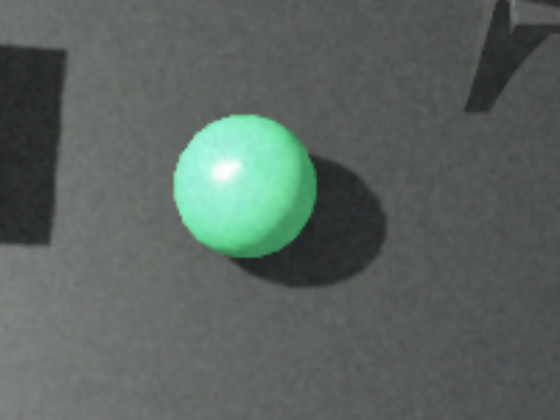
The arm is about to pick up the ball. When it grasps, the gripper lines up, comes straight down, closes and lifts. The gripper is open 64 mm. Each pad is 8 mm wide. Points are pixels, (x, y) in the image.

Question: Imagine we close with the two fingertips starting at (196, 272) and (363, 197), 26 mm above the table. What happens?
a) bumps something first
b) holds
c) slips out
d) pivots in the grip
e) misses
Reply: c
